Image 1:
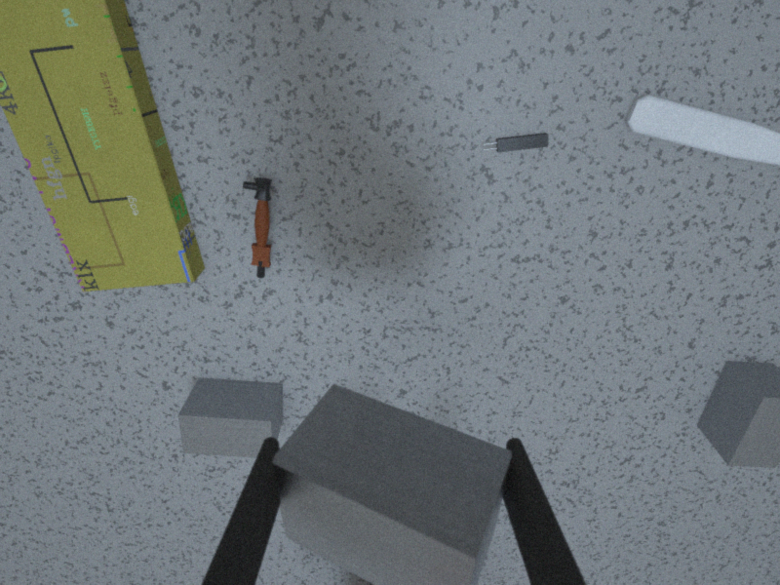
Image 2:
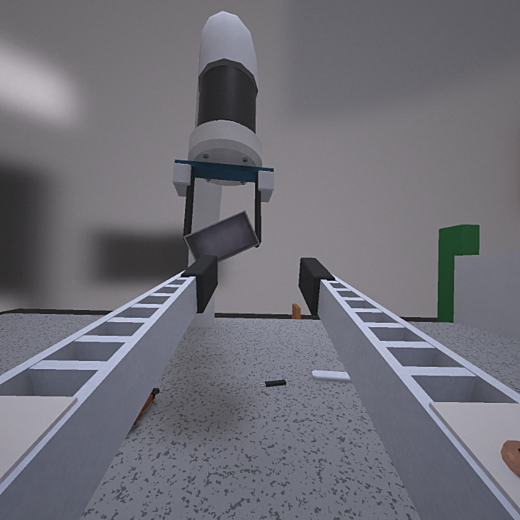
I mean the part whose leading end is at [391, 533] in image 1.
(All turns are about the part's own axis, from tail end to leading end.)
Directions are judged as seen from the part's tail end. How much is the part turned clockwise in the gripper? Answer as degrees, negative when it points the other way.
+26
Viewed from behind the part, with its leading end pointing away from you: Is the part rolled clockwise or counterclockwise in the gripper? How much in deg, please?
clockwise, 26°
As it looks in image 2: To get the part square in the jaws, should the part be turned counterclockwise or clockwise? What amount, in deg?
clockwise, 26°
